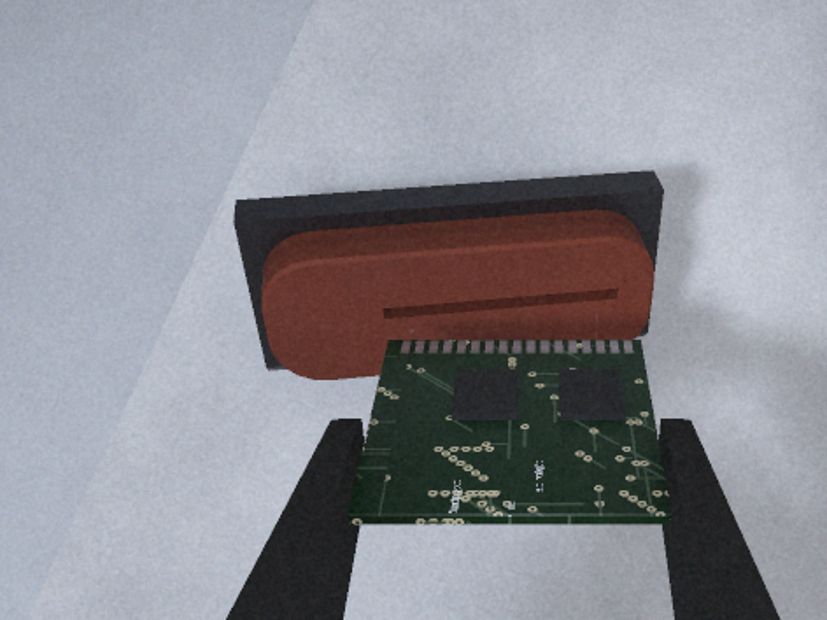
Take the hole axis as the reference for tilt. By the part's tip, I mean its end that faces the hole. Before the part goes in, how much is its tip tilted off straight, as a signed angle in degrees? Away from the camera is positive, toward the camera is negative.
+9.0°
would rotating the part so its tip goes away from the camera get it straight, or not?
no
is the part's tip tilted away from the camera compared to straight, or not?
yes
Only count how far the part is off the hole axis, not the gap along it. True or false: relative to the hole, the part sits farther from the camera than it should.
False
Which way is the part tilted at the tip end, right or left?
Right
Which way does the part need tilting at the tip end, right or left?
Left
